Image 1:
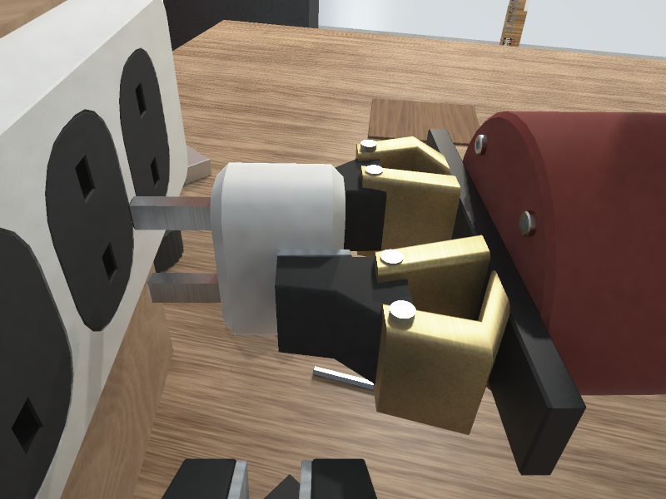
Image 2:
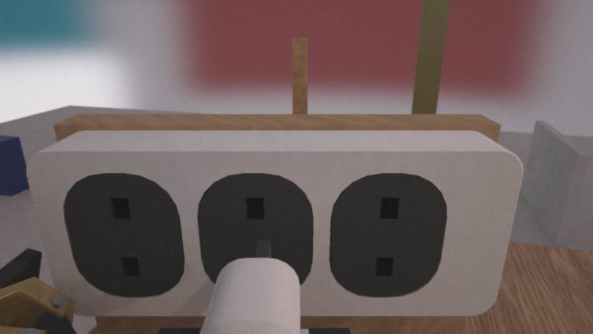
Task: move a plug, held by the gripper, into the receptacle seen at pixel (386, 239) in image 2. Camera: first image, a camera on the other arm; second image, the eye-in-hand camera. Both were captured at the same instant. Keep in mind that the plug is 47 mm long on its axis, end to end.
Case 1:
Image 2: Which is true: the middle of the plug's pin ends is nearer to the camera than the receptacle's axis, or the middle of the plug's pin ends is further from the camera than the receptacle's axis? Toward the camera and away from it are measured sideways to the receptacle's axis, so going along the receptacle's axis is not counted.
further

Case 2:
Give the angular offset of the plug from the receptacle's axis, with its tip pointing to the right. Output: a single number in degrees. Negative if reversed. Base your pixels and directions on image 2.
0

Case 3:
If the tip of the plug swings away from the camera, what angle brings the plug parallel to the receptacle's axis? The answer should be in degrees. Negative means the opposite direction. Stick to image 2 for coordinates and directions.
0
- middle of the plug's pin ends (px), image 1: [141, 252]
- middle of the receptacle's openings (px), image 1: [148, 138]
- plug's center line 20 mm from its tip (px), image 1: [227, 253]
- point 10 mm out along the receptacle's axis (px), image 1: [184, 139]
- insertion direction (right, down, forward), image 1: [-1.00, -0.01, -0.04]
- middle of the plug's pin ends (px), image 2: [265, 277]
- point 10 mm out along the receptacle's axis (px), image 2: [393, 256]
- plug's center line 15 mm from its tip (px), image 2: [261, 309]
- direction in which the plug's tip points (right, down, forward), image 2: [0.00, -0.35, 0.94]
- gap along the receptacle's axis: 6.5 mm
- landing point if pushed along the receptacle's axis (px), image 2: [267, 266]
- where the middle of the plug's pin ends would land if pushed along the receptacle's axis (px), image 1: [113, 252]
